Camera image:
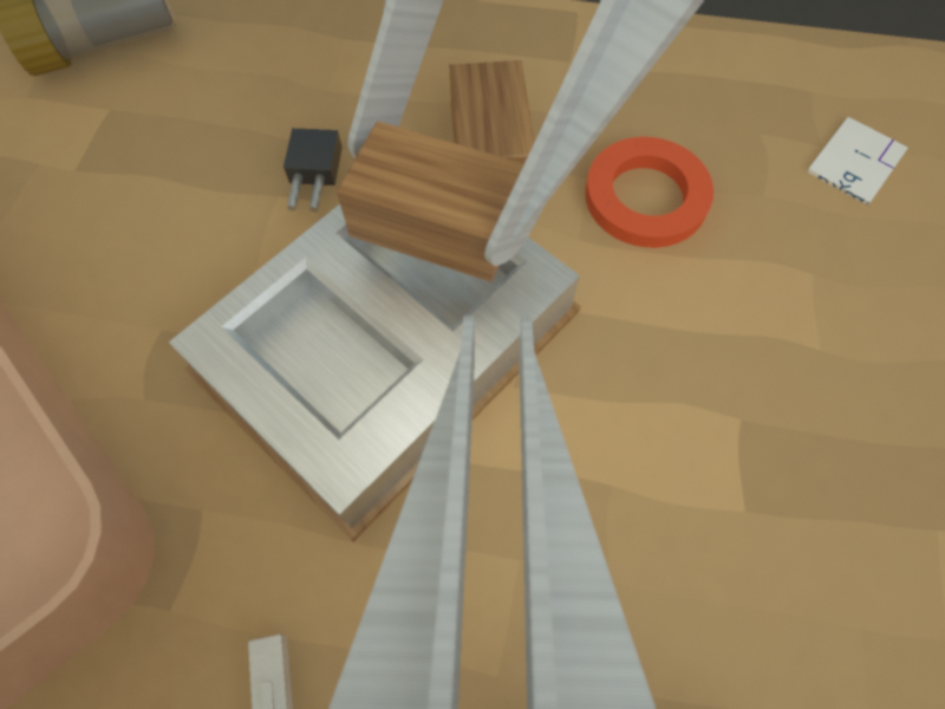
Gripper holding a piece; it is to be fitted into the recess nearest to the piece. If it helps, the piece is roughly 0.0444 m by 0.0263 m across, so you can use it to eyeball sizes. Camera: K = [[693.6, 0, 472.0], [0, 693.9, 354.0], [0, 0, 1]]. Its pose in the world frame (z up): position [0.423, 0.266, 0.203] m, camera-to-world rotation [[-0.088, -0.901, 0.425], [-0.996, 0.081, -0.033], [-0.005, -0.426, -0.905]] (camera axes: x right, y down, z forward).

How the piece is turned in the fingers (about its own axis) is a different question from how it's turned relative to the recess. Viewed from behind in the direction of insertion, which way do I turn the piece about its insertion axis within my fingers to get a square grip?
Clockwise
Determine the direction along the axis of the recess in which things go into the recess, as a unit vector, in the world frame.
[0.00, 0.00, -1.00]
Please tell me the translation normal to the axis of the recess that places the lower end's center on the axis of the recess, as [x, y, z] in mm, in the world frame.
[-0.4, 2.6, 0.0]
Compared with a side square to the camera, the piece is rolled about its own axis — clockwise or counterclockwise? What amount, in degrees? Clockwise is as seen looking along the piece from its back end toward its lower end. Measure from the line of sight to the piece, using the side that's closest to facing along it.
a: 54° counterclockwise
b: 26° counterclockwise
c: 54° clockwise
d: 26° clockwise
d
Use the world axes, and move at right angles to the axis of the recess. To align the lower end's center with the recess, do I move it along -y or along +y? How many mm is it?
+y, 2.6 mm
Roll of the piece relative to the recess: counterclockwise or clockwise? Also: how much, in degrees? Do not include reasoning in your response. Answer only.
counterclockwise, 22°
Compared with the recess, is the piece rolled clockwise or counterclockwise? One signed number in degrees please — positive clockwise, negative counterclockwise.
-22
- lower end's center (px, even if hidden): [436, 224]
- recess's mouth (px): [430, 247]
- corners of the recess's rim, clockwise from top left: [344, 232], [409, 178], [518, 261], [453, 323]
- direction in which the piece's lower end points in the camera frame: [0.01, 0.42, 0.91]
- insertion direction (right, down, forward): [0.00, 0.43, 0.90]
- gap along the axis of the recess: 10.7 mm
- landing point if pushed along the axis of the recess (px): [438, 245]
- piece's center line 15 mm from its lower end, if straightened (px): [433, 192]
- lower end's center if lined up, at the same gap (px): [428, 226]
